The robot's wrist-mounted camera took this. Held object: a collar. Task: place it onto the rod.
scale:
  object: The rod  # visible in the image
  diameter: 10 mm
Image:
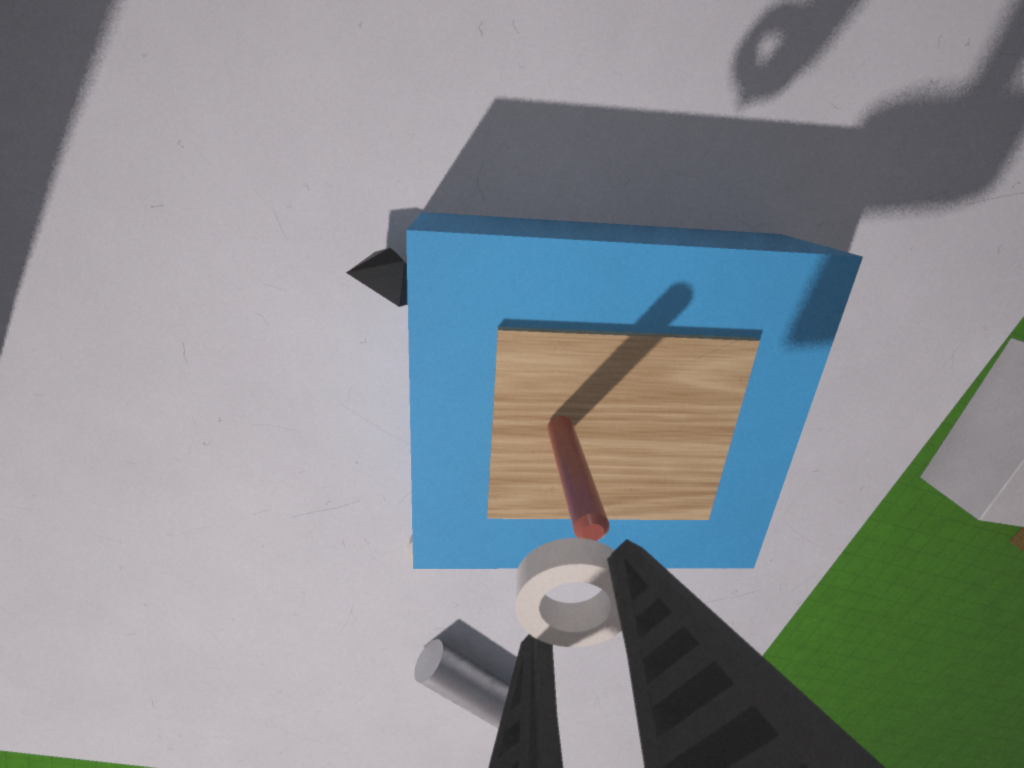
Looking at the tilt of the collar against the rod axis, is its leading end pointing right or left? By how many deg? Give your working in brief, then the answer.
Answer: Leading end at (571, 579)
10 mm back along its center line: (576, 620)
If it were straight, that would be at (580, 618)
The difference has a component of 4.4 px left
At about 5.11 px/mm, that's 4.4 / 5.11 = 0.9 mm
Its tail end leans asin(0.9 / 10) = 5° that way, so its leading end points right
Answer: Right, 5°
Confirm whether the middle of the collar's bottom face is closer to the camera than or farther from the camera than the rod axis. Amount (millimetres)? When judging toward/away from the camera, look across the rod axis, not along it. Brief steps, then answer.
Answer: Leading end at (571, 579), rod at (593, 532)
Gap along the axis ≈ 26.4 mm
Pushed straight on, it lands at (554, 501)
Its miss has a component of 40.1 px closer to the camera
Scale that way ≈ 2.95 px/mm
Offset = 40.1 / 2.95 = 13.6 mm
Answer: Closer, 13.6 mm
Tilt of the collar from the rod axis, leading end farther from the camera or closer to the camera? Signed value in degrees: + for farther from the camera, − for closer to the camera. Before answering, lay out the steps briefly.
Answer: If it were straight, the collar would be seen about 47° from end-on
It's seen about 48° from end-on
Its tail end leans 48 - 47 = 1° farther from the camera, so its leading end points closer to the camera
Answer: -1
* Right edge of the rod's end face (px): (603, 530)
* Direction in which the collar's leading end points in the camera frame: [0.01, -0.45, 0.89]
